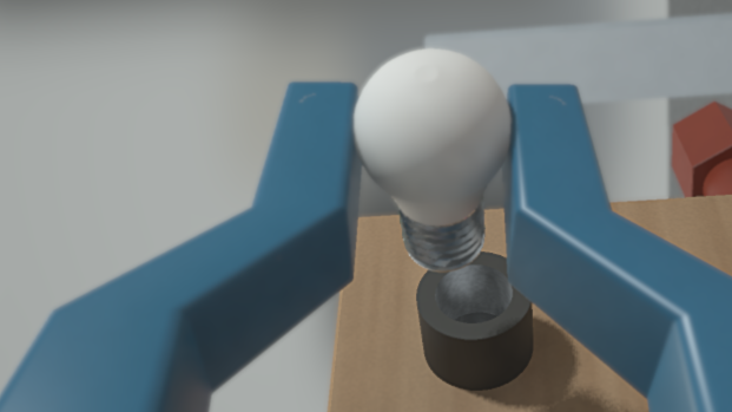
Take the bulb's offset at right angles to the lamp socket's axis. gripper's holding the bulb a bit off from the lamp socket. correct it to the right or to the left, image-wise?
to the right
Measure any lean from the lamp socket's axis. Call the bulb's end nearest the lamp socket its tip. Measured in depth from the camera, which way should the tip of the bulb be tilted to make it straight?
Toward the camera
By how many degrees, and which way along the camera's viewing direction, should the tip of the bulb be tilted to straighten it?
11° toward the camera
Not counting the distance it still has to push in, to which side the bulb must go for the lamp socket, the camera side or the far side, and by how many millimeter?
To the far side, 6 mm.
